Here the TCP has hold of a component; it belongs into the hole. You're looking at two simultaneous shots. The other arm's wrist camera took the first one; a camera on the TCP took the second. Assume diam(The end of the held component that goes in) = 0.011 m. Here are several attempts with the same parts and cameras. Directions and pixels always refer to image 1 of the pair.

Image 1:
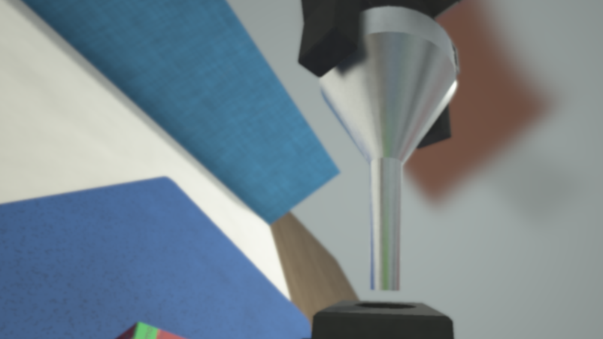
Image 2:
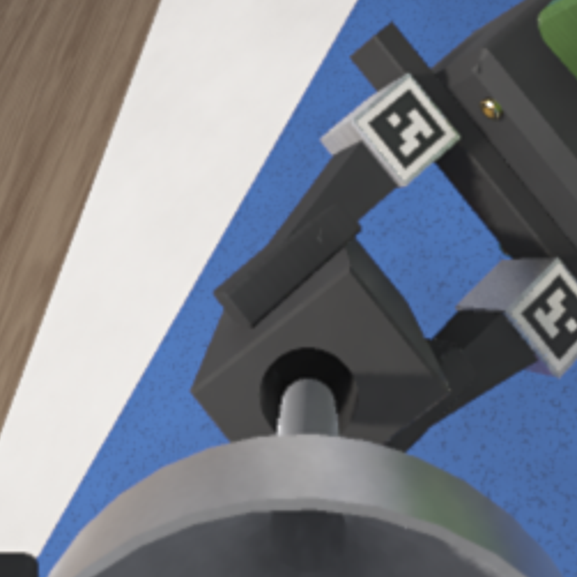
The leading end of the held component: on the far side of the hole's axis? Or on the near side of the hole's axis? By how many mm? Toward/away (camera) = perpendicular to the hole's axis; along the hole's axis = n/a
0.0 mm
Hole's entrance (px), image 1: (385, 305)

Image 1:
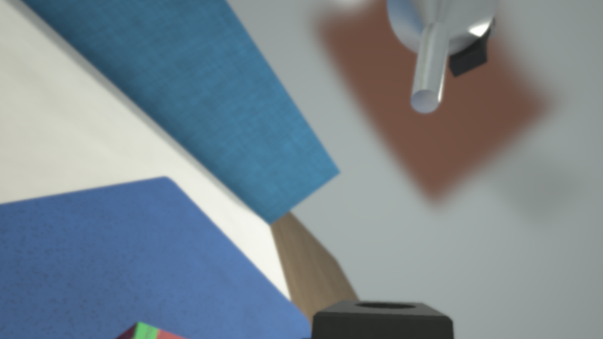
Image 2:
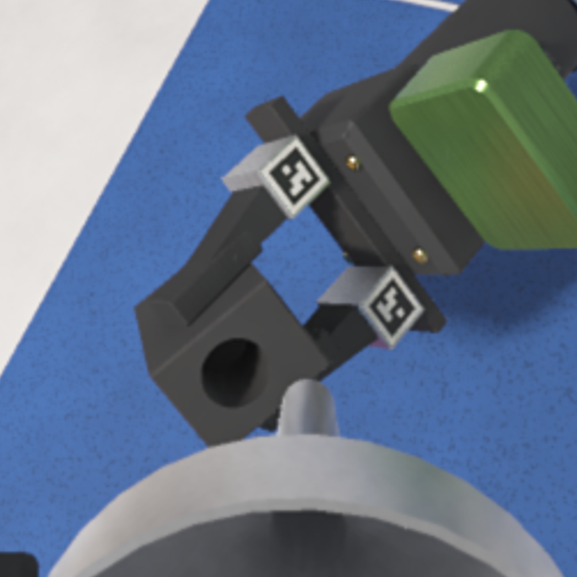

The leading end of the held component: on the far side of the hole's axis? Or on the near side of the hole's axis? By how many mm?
9.2 mm to the near side
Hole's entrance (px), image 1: (385, 305)

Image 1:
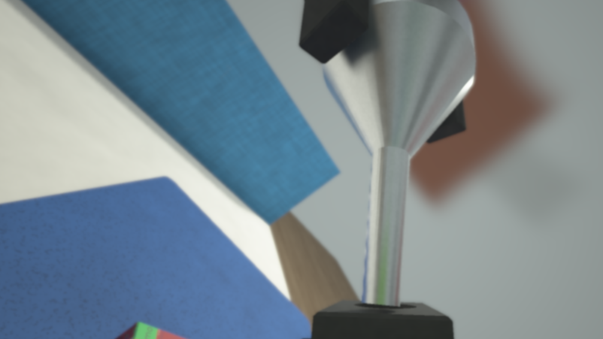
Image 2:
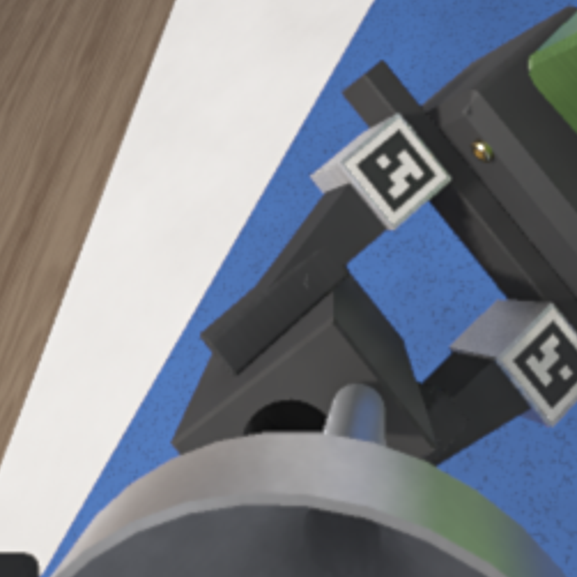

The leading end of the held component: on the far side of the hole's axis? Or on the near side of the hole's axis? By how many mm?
13.8 mm to the near side
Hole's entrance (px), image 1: (385, 305)

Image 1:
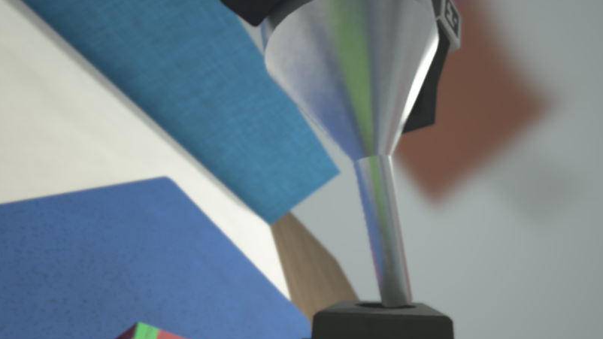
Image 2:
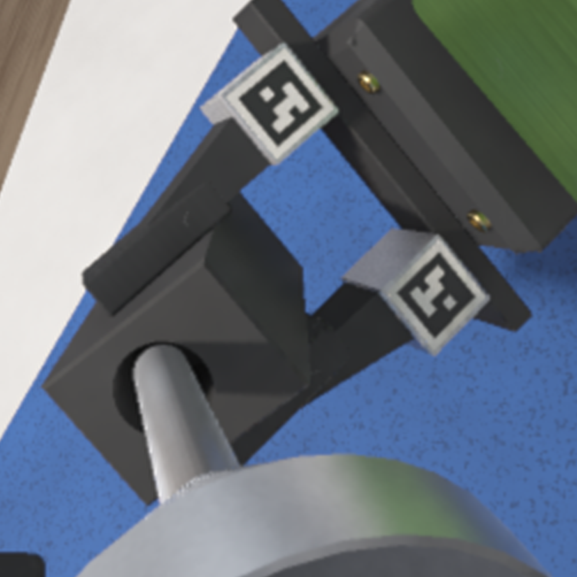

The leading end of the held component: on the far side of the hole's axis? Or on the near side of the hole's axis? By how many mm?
2.5 mm to the near side
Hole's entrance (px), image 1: (385, 305)

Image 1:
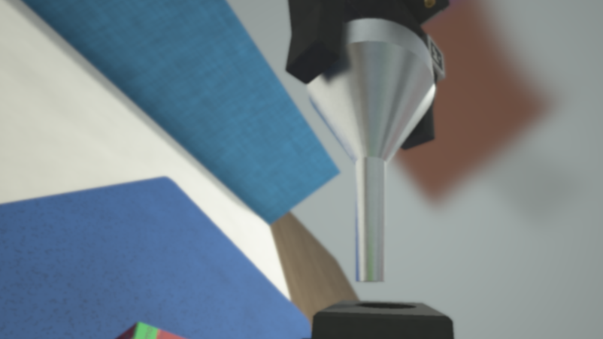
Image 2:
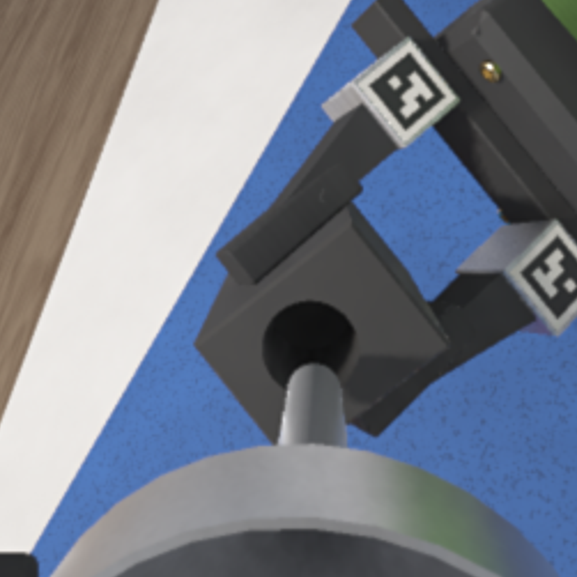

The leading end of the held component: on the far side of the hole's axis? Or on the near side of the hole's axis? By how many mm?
2.6 mm to the far side
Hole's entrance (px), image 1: (385, 305)
